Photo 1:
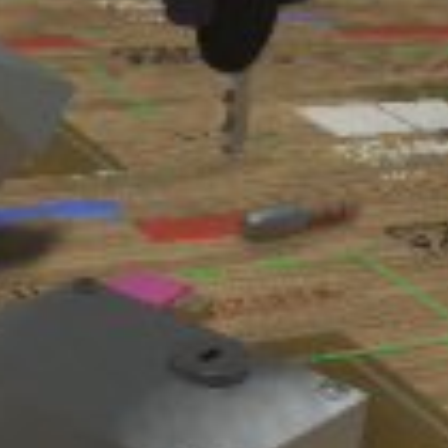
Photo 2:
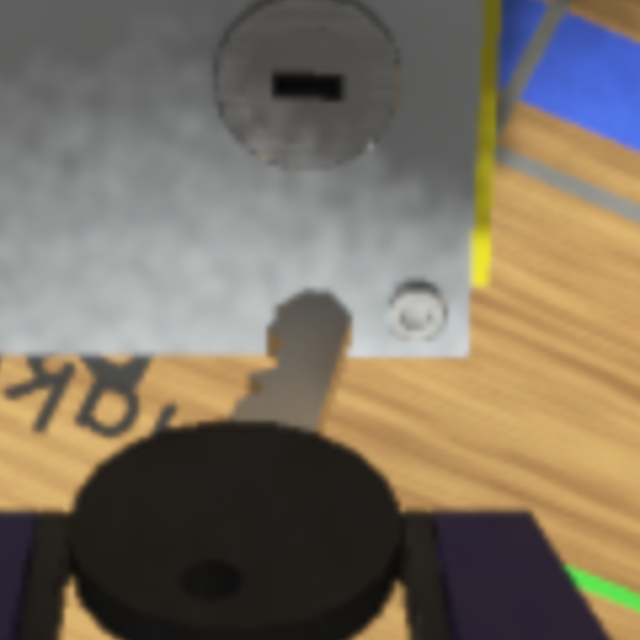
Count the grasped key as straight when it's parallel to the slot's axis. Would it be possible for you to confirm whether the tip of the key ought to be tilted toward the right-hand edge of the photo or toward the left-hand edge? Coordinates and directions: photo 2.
It ought to be tilted toward the left-hand edge.

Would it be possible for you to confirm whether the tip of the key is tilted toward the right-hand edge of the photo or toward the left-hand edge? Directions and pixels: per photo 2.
It is tilted toward the right-hand edge.

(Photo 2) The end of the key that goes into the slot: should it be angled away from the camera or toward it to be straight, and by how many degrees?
Away from the camera, 3°

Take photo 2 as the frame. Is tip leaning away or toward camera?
toward

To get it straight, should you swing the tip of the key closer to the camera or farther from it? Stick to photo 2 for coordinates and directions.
farther
